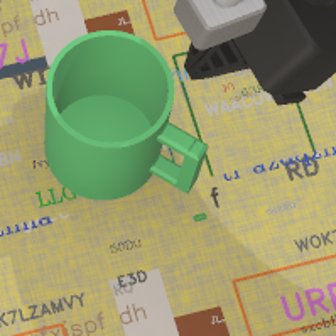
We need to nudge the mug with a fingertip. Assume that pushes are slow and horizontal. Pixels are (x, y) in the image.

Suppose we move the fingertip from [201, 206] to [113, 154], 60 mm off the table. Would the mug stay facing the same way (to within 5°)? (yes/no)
no
